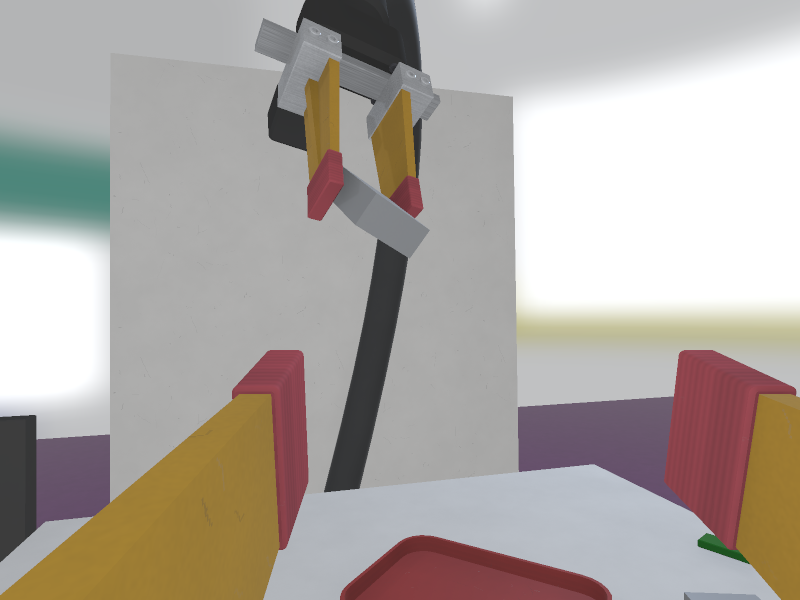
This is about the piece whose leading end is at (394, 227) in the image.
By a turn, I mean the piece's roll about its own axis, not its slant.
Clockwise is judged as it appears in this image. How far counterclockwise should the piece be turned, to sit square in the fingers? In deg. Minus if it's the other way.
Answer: 17
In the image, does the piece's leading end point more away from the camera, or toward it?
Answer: toward
